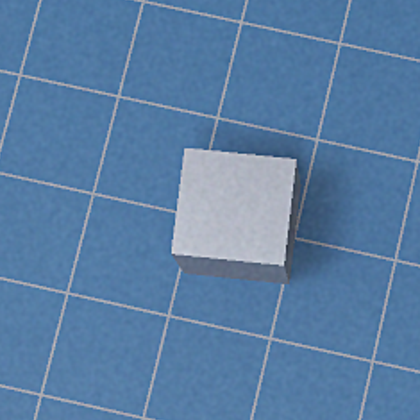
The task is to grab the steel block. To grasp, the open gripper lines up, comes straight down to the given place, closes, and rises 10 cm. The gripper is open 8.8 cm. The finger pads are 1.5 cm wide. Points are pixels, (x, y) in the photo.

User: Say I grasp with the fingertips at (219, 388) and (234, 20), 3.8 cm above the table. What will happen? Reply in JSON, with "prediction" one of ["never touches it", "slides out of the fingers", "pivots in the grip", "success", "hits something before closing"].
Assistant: {"prediction": "never touches it"}
